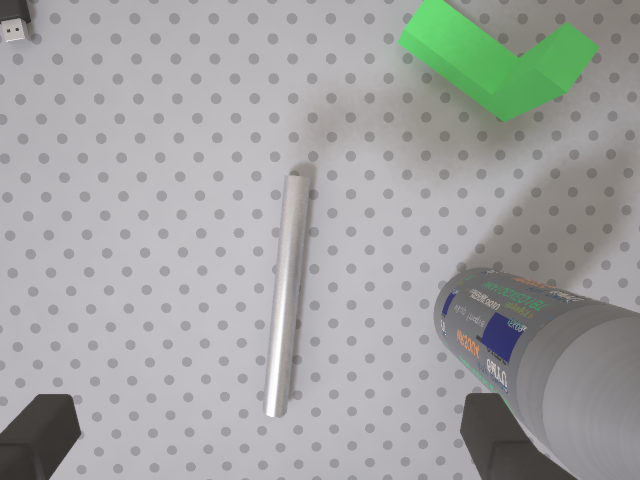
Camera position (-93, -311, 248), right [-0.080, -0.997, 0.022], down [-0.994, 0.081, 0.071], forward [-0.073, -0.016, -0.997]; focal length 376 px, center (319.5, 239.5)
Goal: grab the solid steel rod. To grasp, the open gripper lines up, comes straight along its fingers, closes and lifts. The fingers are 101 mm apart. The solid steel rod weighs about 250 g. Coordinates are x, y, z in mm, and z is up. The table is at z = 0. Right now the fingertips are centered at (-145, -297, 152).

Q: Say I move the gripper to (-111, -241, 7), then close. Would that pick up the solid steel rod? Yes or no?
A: No

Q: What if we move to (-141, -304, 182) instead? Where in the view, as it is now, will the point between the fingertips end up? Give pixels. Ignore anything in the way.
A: (295, 474)

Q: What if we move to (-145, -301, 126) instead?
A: (292, 370)

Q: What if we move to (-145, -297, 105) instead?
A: (284, 349)

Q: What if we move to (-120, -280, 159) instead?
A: (189, 334)

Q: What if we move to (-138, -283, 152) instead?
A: (218, 392)

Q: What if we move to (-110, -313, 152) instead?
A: (322, 280)

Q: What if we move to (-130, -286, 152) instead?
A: (225, 361)

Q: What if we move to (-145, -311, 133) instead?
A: (324, 377)
